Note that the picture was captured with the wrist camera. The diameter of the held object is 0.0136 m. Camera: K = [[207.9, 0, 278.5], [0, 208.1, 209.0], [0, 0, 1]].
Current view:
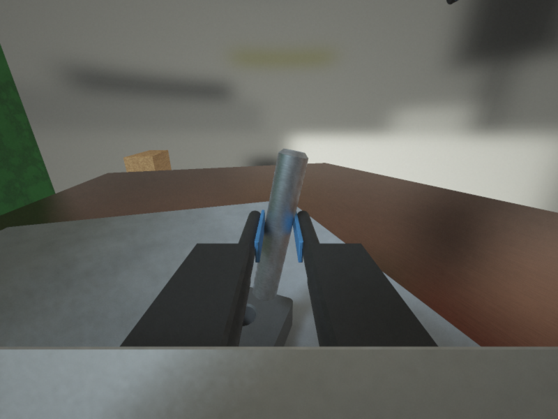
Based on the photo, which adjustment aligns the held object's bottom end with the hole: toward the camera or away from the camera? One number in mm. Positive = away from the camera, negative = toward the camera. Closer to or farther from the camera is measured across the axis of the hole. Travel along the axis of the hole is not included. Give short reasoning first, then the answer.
Tip at (263, 294), hole at (243, 314)
Gap along the axis ≈ 19.4 mm
Pushed straight in, it lands at (264, 321)
Its miss has a component of 9.9 px toward the camera
Scale that way ≈ 1.37 px/mm
Offset = 9.9 / 1.37 = 7.2 mm
=> +7.2
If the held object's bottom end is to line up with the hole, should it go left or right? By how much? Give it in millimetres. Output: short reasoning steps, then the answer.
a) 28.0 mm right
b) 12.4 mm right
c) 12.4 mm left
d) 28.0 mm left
Tip at (263, 294), hole at (243, 314)
Gap along the axis ≈ 19.4 mm
Pushed straight in, it lands at (264, 321)
Its miss has a component of 21.1 px right
Scale that way ≈ 1.7 px/mm
Offset = 21.1 / 1.7 = 12.4 mm
=> c
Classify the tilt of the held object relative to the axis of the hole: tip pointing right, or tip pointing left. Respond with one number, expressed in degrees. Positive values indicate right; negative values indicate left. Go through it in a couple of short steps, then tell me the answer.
Tip at (263, 294)
50 mm back along its center line: (281, 210)
If it were straight, that would be at (261, 209)
The difference has a component of 20.2 px right
At about 2.09 px/mm, that's 20.2 / 2.09 = 9.7 mm
Its rear end leans asin(9.7 / 50) = 11° that way, so its tip points left
=> -11
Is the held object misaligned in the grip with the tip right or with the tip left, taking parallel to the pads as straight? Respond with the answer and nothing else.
Left
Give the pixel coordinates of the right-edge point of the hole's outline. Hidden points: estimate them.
(255, 312)
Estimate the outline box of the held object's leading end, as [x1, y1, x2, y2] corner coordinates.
[255, 288, 272, 301]
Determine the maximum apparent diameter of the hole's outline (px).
26 px
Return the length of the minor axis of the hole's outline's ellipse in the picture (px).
19 px
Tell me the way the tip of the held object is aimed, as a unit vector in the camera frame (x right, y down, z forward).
[-0.19, 0.93, 0.31]
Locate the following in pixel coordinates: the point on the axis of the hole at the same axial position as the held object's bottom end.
(241, 288)
